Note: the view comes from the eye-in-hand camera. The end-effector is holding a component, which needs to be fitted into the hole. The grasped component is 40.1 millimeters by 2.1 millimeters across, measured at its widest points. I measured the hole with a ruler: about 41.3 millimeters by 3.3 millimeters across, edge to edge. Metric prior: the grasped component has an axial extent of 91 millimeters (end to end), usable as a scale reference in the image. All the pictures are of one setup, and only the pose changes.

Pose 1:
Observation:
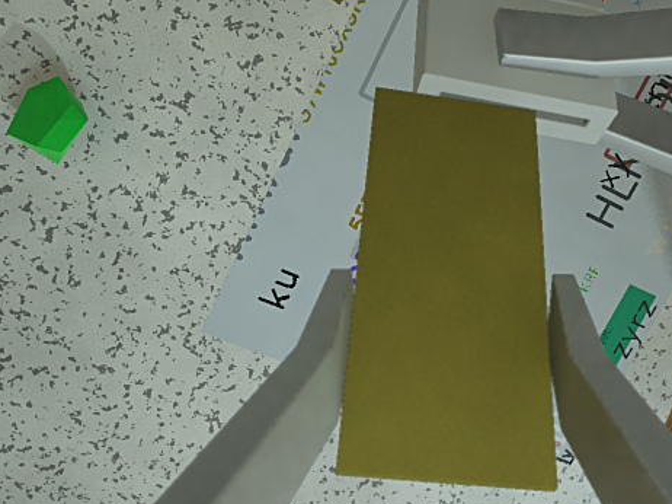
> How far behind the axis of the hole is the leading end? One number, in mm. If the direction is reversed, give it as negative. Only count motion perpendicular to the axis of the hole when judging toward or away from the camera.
-13

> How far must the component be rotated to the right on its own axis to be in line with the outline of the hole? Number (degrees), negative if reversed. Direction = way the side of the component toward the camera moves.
+4

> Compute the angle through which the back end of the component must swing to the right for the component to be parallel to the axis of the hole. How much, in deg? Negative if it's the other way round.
0

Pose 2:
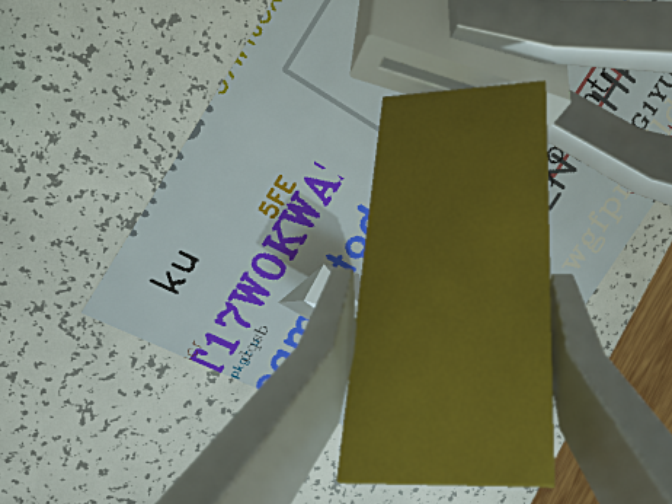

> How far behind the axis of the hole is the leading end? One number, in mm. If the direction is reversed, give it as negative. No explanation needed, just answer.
0

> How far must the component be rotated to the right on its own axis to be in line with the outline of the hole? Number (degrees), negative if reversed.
+35

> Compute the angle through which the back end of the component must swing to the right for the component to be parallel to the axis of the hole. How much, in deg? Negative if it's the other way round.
+2

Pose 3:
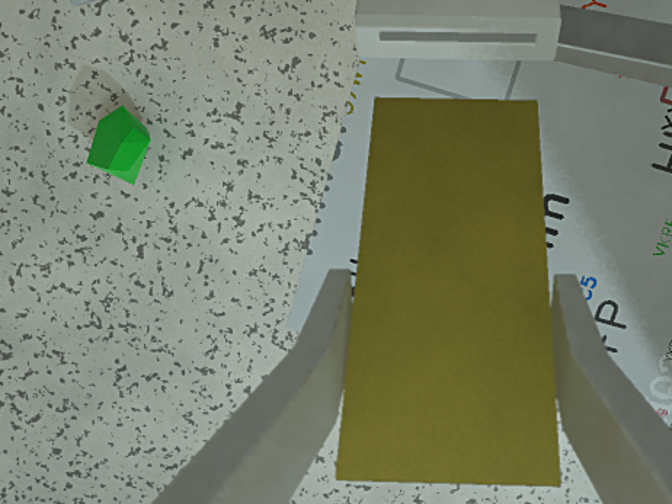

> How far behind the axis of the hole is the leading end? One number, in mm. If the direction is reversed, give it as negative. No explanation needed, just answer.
0

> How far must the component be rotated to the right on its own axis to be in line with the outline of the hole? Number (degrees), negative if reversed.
0

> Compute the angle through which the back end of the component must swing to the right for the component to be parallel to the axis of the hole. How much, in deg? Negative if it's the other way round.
0

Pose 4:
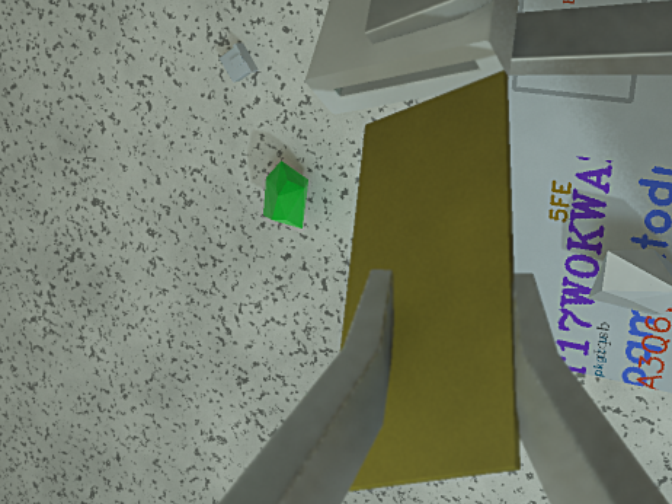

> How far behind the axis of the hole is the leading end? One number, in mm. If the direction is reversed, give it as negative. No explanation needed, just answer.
-5

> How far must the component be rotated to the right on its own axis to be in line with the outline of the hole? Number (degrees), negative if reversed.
+7

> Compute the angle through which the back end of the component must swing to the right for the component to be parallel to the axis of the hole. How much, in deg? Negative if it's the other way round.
-6

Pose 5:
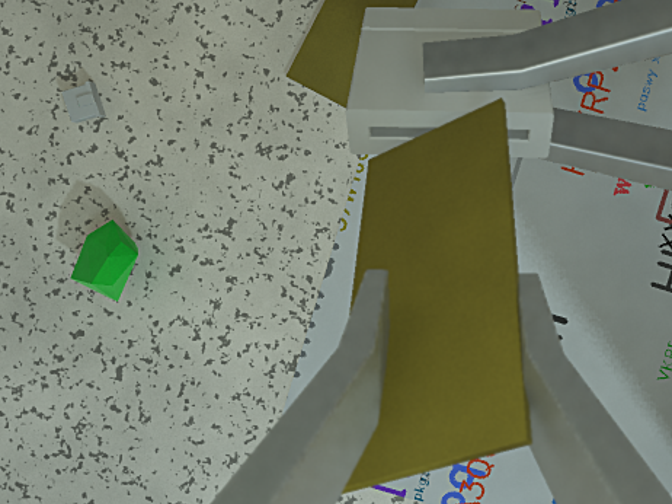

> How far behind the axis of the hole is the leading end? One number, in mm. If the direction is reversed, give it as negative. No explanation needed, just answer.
-2

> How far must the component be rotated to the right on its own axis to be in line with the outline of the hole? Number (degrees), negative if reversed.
+31

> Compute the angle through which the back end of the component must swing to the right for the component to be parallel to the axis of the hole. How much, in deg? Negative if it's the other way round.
-1
